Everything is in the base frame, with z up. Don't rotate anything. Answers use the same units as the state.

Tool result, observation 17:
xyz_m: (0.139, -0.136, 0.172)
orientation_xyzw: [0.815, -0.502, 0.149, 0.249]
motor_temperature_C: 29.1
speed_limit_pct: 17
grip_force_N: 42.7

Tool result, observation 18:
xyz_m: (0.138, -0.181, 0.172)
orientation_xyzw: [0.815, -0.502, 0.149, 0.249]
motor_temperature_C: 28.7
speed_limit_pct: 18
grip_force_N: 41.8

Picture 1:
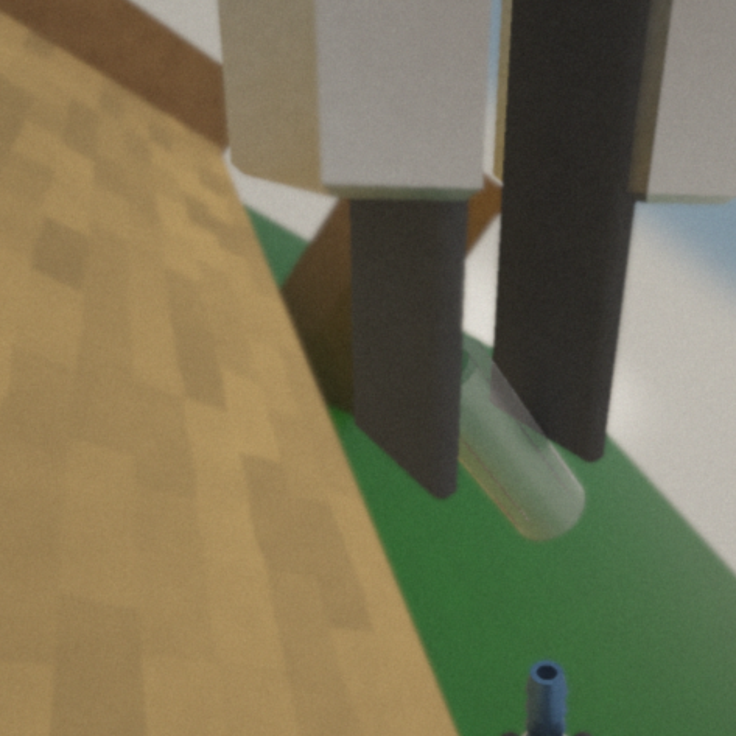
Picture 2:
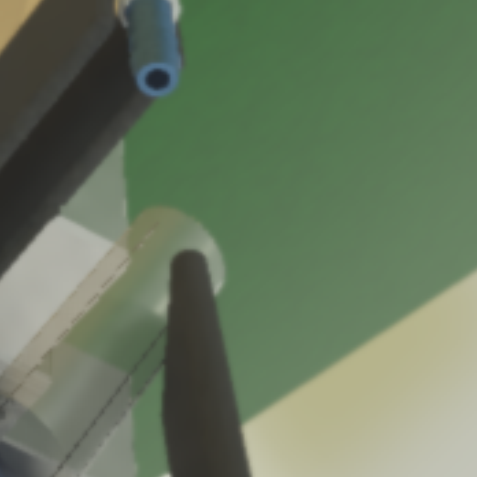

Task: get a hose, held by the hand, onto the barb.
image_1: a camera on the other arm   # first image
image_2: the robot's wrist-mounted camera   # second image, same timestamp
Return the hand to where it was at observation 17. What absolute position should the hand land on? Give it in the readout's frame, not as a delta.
(0.139, -0.136, 0.172)
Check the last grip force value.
41.8 N
